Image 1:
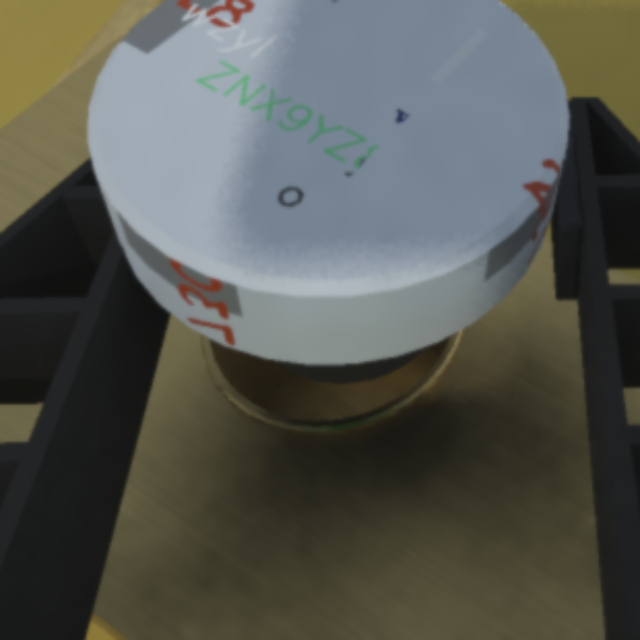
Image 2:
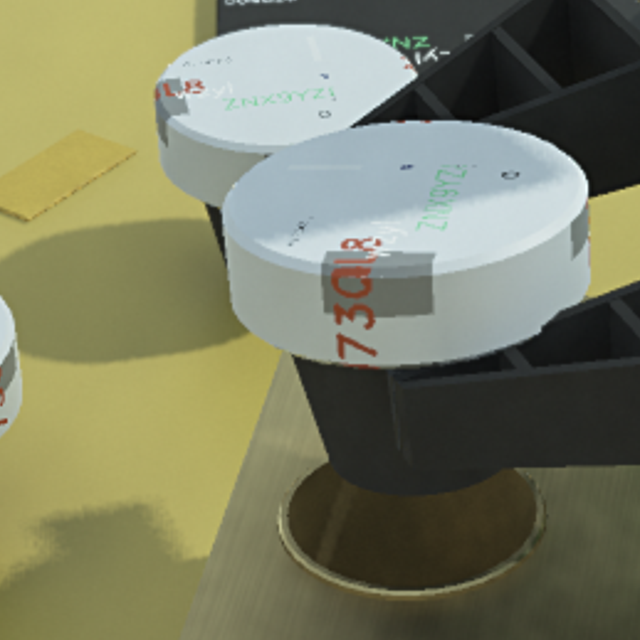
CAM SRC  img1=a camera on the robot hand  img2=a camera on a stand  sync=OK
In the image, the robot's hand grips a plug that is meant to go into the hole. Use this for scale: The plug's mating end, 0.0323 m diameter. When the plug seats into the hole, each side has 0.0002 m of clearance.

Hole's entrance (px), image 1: [334, 305]
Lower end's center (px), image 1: [348, 294]
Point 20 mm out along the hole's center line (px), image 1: [309, 213]
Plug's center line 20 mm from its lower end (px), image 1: [343, 196]
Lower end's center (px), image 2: [422, 448]
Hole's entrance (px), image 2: [411, 511]
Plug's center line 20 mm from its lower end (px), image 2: [412, 310]
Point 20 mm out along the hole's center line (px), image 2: [407, 383]
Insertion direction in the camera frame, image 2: [0.04, 0.77, 0.64]
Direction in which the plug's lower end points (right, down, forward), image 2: [0.08, 0.82, 0.56]
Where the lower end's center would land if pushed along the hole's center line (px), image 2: [423, 493]
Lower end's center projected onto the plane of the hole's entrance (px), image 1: [355, 324]
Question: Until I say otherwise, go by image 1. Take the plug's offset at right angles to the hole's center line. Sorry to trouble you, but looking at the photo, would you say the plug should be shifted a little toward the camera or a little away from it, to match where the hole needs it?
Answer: away
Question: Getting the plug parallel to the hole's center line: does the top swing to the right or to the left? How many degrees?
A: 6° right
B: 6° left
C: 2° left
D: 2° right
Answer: B
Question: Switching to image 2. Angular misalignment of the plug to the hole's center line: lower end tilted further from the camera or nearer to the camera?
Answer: Nearer
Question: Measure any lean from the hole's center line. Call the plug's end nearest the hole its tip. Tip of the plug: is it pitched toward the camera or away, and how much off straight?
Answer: Toward, 6°
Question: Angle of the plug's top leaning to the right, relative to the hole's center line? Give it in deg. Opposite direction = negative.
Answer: -2
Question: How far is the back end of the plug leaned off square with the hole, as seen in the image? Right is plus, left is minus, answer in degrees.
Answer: -2°
